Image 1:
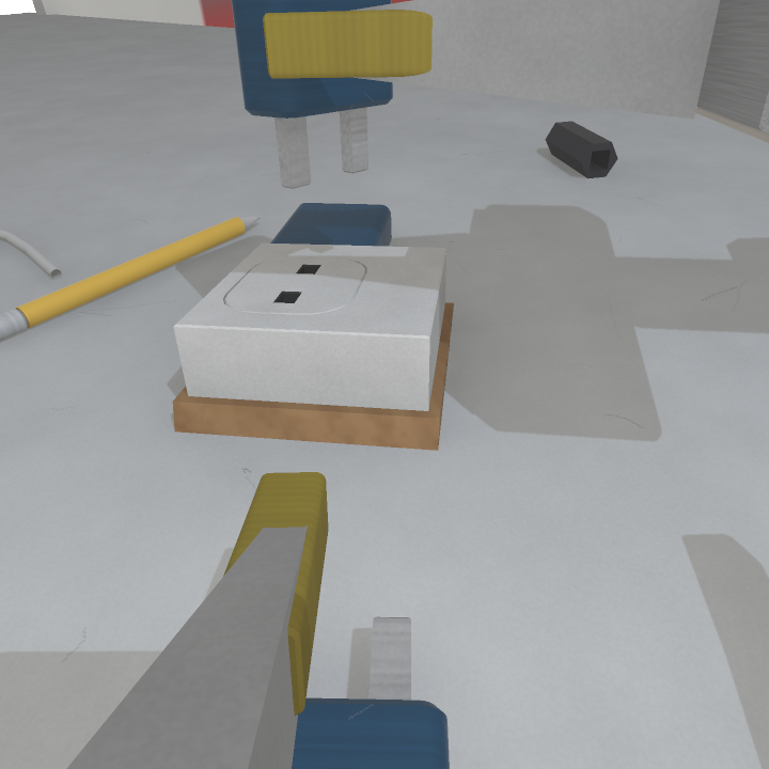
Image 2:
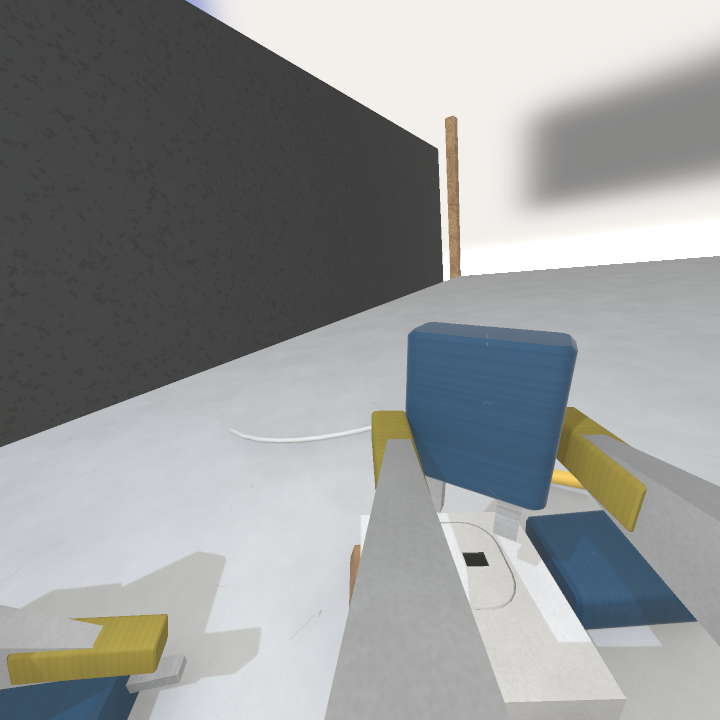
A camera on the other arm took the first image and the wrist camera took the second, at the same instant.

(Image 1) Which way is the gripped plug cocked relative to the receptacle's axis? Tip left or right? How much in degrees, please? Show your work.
Tip at (327,178)
30 mm back along its center line: (319,46)
If it were straight, that would be at (319,46)
The difference has a component of 0.0 px left
At about 4.25 px/mm, that's 0.0 / 4.25 = 0.0 mm
Its back end leans asin(0.0 / 30) = 0° that way
Answer: 0°
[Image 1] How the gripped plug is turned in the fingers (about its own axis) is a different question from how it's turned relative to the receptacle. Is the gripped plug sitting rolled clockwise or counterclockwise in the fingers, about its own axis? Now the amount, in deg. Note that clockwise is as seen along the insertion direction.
Clockwise, 31°
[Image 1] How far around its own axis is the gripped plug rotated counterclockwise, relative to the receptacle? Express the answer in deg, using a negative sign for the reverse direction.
-31
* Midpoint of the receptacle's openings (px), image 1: (298,282)
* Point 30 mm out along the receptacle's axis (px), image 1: (288,172)
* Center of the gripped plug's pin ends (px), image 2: (466,519)
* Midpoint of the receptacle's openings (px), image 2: (445,559)
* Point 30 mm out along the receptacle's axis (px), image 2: (451,492)
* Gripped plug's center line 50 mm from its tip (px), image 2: (483,366)
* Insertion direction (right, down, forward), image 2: [0.02, 0.95, 0.32]
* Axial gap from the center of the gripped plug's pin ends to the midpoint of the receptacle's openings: 28.1 mm
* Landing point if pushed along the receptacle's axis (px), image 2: (459,585)
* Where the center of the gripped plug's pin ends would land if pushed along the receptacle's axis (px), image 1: (334,280)
